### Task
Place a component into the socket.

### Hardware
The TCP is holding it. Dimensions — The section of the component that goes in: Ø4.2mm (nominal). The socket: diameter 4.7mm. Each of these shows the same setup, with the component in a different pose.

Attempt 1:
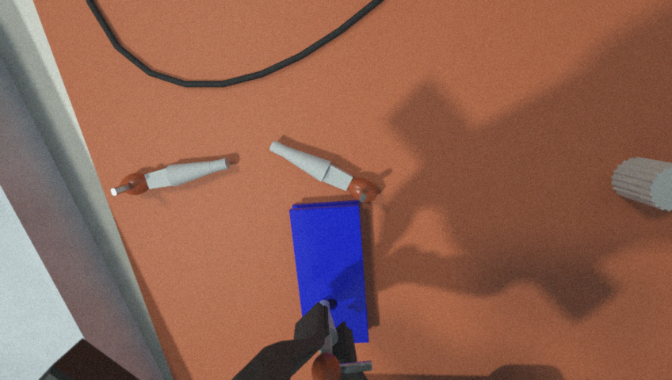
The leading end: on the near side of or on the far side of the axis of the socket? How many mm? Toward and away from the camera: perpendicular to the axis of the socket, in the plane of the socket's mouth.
0.3 mm to the near side
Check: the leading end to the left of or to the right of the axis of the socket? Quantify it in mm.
3.0 mm left
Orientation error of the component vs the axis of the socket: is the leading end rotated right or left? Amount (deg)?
5° left
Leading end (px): (324, 304)
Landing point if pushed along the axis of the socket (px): (324, 302)

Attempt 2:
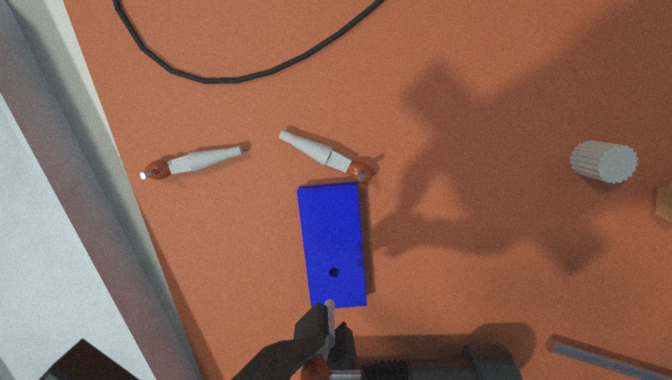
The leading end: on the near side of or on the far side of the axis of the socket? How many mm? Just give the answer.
1.8 mm to the far side
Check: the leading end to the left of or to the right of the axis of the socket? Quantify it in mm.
1.2 mm left
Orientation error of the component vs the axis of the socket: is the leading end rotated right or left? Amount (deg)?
5° right
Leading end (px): (330, 303)
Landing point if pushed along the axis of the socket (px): (331, 276)

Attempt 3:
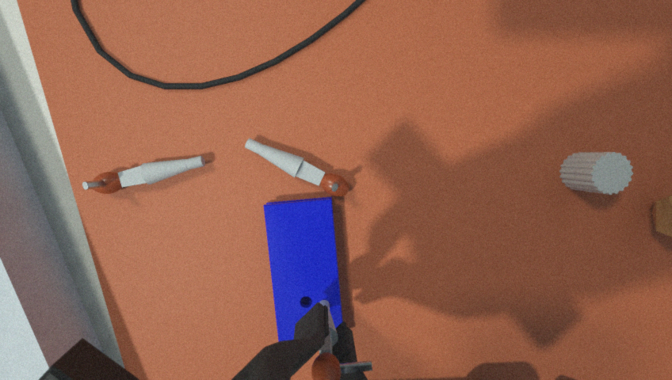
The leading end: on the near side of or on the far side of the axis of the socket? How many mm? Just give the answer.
0.2 mm to the far side
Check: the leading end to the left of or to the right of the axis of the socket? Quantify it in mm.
7.1 mm right
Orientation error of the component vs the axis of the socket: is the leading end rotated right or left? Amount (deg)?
2° left
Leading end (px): (324, 304)
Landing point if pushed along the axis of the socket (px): (324, 304)

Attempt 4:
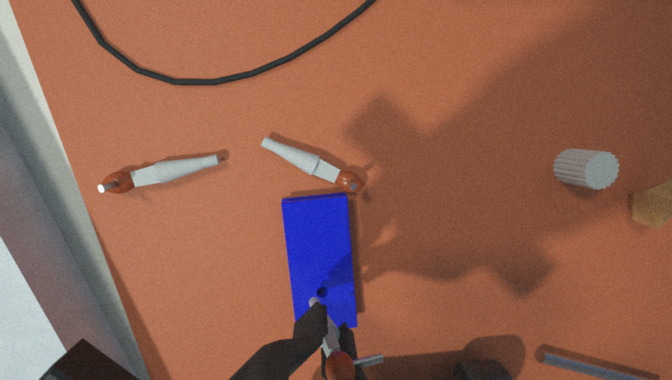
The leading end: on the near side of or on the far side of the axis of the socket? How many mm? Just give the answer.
1.1 mm to the near side
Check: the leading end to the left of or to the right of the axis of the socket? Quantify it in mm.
3.8 mm left
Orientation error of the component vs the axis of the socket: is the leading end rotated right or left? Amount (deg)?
9° left
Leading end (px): (314, 301)
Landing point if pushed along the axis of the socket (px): (313, 291)

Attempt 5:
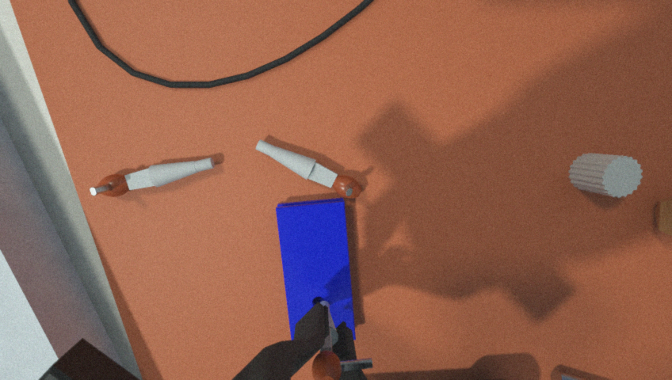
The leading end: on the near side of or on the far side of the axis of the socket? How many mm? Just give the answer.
0.4 mm to the far side
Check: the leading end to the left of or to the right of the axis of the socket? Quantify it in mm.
2.1 mm right
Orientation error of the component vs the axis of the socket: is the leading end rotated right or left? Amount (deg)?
0°
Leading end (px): (323, 305)
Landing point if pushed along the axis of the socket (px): (323, 303)

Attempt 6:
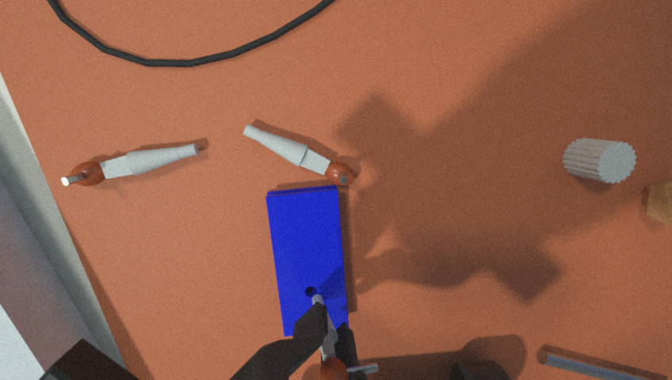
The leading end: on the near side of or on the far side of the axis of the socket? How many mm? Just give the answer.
2.9 mm to the far side
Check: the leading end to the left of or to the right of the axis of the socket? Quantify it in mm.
2.1 mm right
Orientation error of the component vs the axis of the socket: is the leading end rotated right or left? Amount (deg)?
4° left
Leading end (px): (317, 298)
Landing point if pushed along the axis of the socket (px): (317, 298)

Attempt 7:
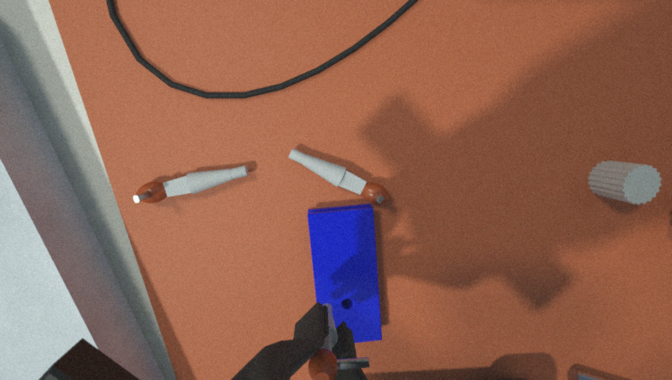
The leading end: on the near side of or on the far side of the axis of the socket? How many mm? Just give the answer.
3.0 mm to the near side
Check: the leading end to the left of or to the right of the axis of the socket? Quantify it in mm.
8.2 mm left
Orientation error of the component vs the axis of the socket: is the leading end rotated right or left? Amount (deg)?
3° right
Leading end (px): (327, 308)
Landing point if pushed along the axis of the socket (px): (326, 299)

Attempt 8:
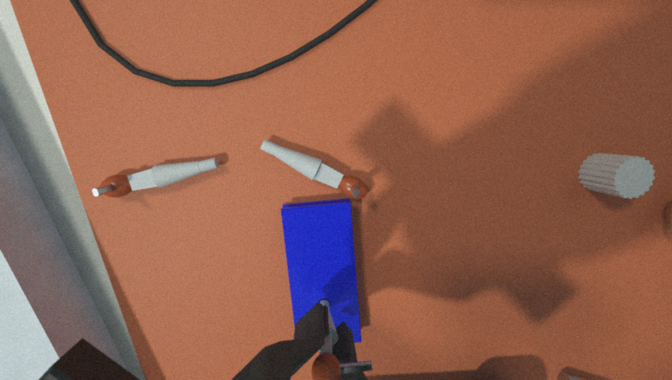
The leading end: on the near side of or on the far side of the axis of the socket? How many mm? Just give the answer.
0.0 mm
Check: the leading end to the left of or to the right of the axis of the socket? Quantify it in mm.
0.0 mm
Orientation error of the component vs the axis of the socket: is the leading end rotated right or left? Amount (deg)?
0°
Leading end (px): (324, 304)
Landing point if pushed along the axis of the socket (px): (324, 304)
